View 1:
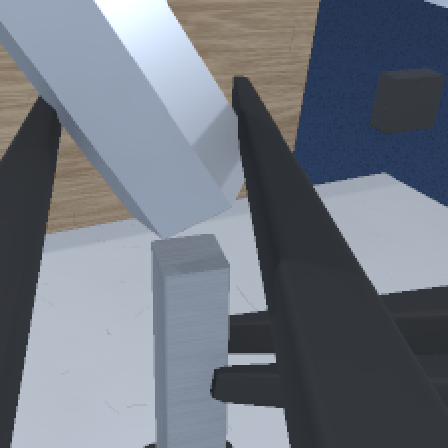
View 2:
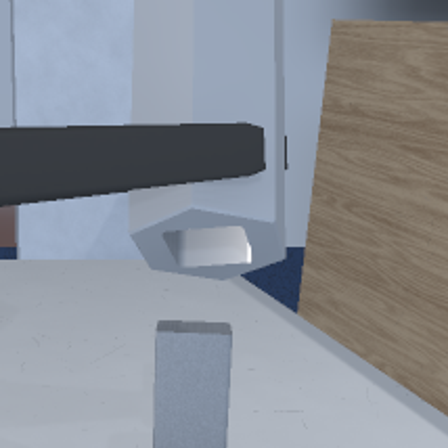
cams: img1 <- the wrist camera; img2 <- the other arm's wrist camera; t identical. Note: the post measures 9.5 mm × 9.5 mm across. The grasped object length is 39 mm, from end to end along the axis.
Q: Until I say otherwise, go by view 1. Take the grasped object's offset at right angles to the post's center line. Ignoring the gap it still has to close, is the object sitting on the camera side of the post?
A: No
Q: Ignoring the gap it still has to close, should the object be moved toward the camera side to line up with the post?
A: Yes
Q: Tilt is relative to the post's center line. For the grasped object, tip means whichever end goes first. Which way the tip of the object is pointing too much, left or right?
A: It points too much to the right.
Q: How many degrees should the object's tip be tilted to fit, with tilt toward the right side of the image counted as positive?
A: -28.8°
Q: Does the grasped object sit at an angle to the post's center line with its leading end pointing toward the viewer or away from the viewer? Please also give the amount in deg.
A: 9.3 deg away
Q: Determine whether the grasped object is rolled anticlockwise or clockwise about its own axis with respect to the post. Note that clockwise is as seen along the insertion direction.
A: clockwise
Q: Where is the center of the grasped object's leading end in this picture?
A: (194, 185)
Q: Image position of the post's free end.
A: (189, 253)
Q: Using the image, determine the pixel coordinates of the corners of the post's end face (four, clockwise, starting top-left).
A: (150, 240), (213, 232), (231, 267), (163, 276)
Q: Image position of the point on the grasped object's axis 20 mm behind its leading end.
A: (118, 75)
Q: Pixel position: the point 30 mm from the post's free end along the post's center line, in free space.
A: (189, 51)
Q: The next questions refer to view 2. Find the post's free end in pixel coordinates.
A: (194, 327)
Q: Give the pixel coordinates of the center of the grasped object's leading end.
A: (209, 247)
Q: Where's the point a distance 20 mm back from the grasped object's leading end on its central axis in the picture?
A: (210, 100)
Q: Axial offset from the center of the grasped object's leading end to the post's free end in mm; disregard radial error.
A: 9.9 mm
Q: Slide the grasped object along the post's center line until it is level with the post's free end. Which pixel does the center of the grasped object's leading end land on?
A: (205, 328)
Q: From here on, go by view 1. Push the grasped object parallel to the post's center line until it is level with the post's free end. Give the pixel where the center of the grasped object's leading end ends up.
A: (194, 247)
